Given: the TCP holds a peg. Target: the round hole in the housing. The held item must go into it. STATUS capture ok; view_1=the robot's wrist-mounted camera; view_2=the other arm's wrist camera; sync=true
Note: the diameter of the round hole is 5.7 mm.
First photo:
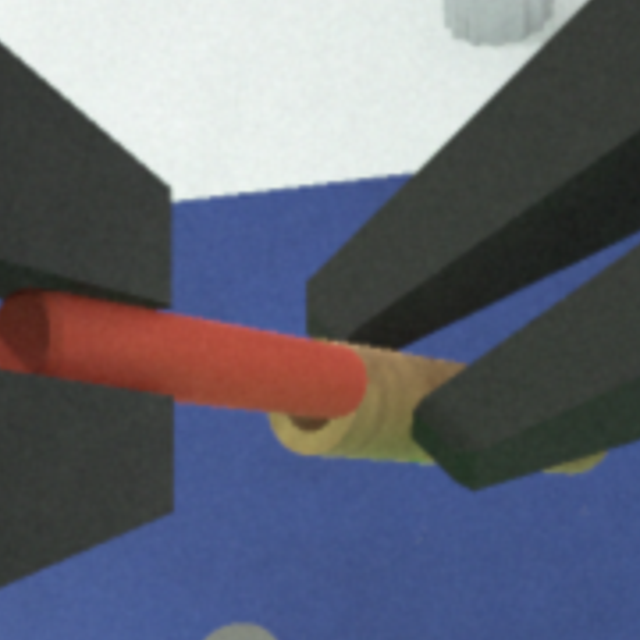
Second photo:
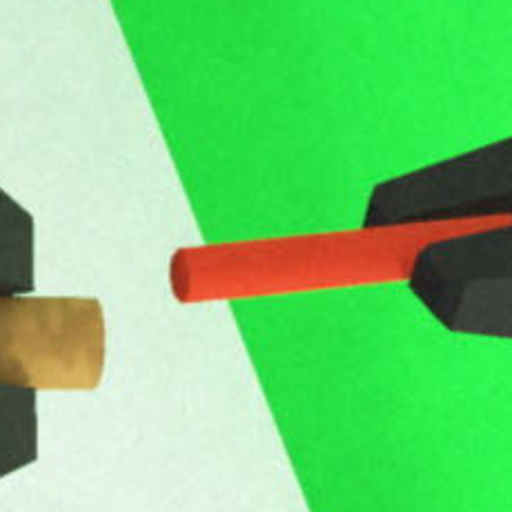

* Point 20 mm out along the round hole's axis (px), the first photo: [137, 376]
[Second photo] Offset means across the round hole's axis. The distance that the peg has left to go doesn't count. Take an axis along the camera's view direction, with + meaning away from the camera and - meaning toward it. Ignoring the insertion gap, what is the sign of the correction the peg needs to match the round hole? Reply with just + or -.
+
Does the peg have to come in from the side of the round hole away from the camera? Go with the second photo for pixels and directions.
No
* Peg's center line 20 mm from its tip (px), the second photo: [371, 256]
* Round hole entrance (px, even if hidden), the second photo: [93, 343]
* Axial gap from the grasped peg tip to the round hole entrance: 6.9 mm
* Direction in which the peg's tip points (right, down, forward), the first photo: [0.59, -0.03, 0.81]
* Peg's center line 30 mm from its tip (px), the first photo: [77, 344]
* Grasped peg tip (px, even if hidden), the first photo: [338, 382]
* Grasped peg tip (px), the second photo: [175, 276]
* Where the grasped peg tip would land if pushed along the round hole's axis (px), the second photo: [106, 275]
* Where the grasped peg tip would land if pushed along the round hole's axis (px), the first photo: [392, 389]
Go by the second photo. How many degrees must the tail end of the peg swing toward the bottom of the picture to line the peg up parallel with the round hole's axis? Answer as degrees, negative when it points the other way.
7
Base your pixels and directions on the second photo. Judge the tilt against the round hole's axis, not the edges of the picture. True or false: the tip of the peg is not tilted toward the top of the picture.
True
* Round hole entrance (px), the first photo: [311, 397]
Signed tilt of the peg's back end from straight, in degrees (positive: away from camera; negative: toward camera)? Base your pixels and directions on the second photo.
-3°
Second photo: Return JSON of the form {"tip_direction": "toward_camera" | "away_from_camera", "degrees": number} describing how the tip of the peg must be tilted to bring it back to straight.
{"tip_direction": "toward_camera", "degrees": 3}
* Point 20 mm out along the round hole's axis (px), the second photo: [278, 344]
